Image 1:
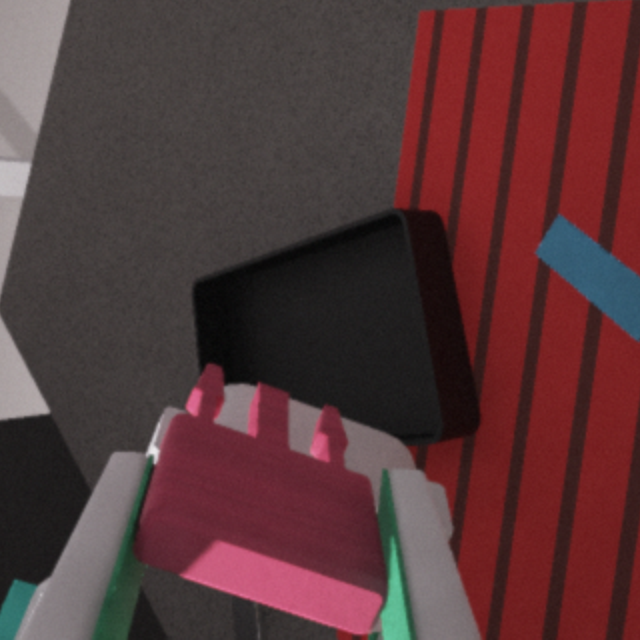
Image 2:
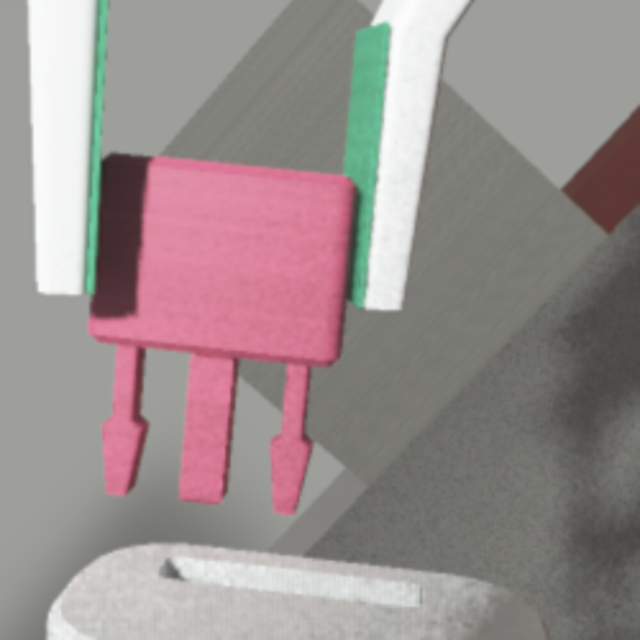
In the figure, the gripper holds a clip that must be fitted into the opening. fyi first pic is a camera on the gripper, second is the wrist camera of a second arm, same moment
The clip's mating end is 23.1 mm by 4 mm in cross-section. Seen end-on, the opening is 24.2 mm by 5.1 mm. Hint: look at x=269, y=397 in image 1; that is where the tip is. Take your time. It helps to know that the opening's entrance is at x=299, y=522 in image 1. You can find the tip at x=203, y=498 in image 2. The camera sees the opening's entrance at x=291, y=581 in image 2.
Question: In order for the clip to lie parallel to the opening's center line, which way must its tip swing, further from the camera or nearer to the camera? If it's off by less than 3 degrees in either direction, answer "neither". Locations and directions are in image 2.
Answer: neither

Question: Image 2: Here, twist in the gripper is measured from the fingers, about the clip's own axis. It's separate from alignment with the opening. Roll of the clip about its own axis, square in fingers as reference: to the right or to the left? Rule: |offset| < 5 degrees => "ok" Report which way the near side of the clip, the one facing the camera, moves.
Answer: left

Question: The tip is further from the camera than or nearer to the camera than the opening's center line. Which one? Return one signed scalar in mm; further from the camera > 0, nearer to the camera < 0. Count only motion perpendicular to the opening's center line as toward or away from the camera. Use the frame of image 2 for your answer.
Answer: 19.8

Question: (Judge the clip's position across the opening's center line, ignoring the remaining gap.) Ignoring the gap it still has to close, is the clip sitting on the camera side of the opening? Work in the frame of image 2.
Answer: No

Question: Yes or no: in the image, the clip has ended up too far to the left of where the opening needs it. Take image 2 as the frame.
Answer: Yes

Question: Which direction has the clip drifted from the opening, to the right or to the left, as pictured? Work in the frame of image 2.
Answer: It has drifted to the left.
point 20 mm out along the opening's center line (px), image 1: x=300, y=626
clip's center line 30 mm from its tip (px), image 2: x=226, y=228
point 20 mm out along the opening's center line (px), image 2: x=310, y=368
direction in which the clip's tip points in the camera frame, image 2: [-0.10, 0.99, 0.12]
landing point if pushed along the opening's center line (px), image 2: x=203, y=500
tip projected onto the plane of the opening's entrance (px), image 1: x=269, y=397
